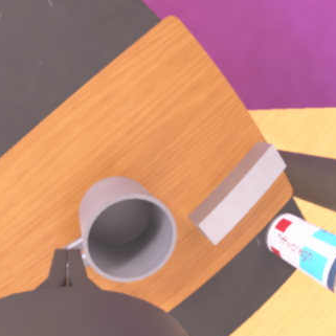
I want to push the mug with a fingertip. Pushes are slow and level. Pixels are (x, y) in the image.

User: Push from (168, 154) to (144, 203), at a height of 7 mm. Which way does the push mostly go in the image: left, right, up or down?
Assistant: down

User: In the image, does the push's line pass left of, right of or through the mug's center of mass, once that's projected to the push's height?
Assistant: Right of it

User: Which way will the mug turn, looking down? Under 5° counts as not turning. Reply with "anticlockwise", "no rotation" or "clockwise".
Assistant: clockwise
